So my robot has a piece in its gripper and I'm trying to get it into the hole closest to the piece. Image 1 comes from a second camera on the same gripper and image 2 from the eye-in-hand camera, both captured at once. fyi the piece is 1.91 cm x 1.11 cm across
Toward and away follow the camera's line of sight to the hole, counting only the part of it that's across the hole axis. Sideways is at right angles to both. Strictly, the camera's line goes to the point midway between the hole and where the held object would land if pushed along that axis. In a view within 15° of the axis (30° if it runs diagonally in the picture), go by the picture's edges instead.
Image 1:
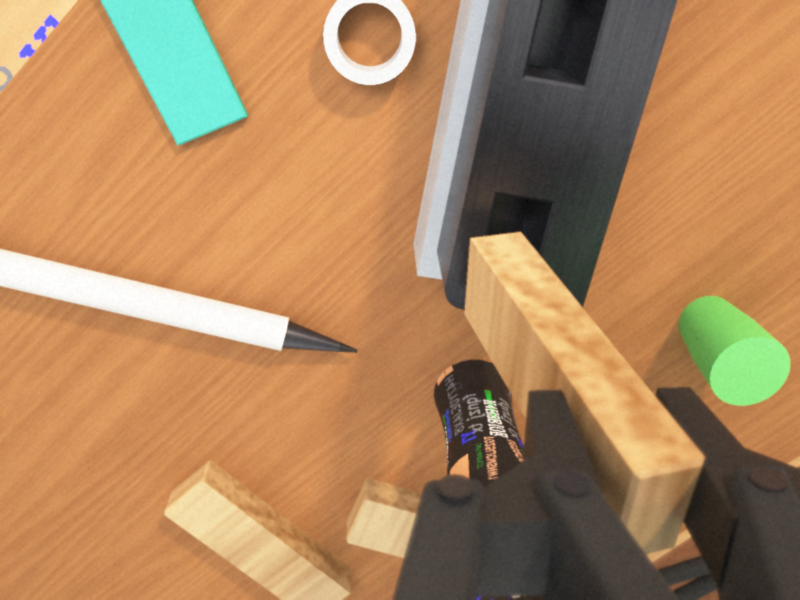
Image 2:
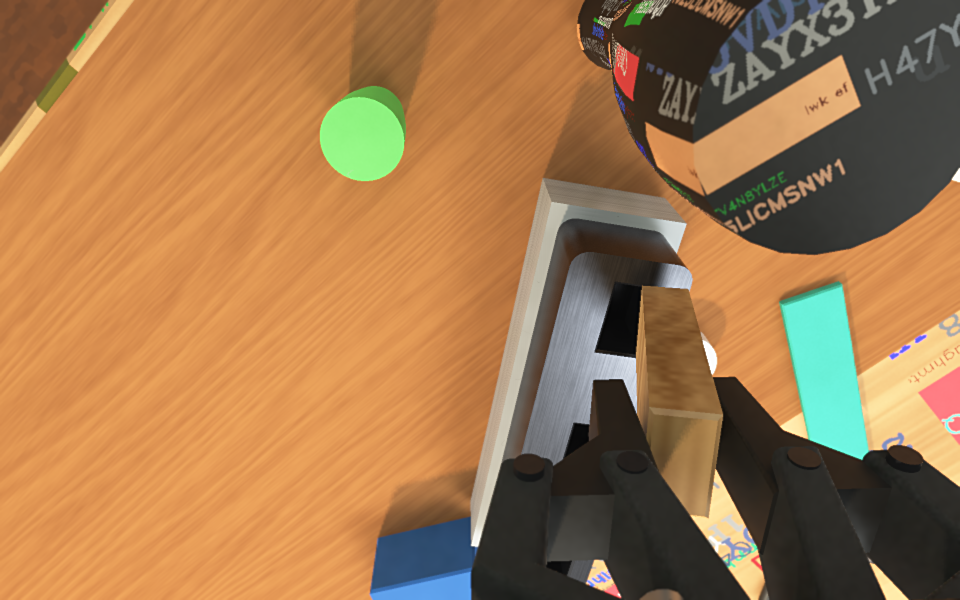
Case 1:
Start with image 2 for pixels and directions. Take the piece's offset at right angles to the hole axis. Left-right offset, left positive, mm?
-7.2 mm
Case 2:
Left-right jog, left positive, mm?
7.2 mm
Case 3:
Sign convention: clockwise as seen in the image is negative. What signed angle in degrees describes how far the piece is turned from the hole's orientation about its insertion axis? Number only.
10
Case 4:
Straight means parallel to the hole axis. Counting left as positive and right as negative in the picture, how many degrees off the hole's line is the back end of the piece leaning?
8°
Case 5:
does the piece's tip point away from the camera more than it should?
yes
